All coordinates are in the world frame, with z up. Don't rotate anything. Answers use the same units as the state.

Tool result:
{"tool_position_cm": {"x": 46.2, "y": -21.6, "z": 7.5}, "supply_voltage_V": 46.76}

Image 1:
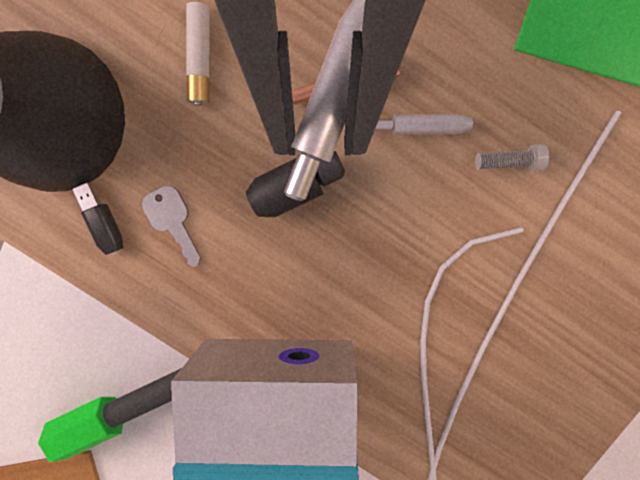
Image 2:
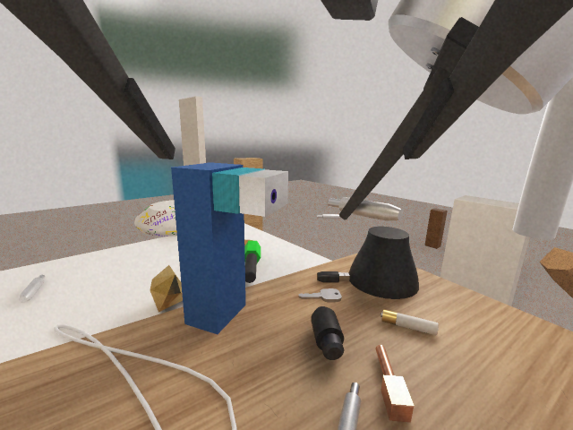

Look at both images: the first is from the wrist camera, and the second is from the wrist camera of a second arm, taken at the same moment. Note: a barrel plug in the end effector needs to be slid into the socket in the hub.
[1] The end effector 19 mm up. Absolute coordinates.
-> {"x": 46.2, "y": -21.6, "z": 9.4}
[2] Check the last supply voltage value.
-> 46.76 V
